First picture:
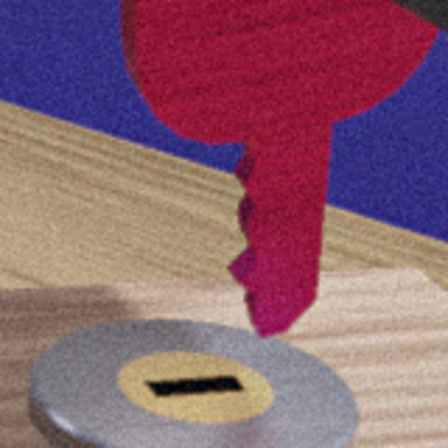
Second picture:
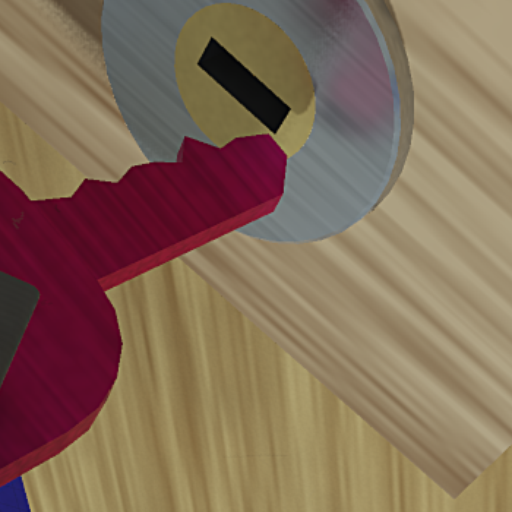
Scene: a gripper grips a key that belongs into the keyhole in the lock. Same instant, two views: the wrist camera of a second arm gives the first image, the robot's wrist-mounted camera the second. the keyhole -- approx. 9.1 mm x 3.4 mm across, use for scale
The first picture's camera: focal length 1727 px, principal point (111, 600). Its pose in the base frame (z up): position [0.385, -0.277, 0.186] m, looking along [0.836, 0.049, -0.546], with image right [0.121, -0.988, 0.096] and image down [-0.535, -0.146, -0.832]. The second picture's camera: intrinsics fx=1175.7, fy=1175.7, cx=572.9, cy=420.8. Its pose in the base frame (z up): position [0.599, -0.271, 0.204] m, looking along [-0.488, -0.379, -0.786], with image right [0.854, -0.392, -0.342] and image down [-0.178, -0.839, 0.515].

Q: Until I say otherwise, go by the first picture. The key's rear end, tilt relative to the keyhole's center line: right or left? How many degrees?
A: left, 5 deg
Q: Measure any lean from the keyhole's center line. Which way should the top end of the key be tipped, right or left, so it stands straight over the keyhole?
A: It should be tipped right.
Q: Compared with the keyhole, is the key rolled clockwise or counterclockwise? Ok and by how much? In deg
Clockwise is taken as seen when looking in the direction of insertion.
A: 0 deg
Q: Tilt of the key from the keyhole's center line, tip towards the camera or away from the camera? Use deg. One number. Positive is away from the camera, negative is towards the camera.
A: 15
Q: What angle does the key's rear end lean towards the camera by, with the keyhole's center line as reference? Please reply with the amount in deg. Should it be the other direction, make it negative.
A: 15
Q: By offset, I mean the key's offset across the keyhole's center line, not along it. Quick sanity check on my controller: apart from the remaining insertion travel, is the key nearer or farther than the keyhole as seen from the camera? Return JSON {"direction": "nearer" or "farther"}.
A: {"direction": "farther"}
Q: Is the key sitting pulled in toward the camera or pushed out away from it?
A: Pushed out away from the camera, 3.6 mm.
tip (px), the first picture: (267, 327)
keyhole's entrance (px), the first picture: (195, 386)
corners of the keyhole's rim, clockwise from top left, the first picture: (143, 381), (233, 374), (248, 391), (156, 398)
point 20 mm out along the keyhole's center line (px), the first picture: (224, 175)
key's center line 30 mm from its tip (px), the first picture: (285, 25)
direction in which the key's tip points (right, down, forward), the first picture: [0.02, 0.68, 0.73]
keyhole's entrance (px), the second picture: (244, 86)
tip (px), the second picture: (273, 153)
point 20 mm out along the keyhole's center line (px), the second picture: (95, 163)
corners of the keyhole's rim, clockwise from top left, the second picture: (211, 36), (291, 108), (275, 134), (197, 64)
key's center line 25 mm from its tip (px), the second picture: (12, 265)
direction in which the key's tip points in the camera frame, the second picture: [0.58, -0.47, 0.67]
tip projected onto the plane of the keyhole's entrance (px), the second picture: (304, 134)
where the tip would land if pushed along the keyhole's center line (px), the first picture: (259, 378)
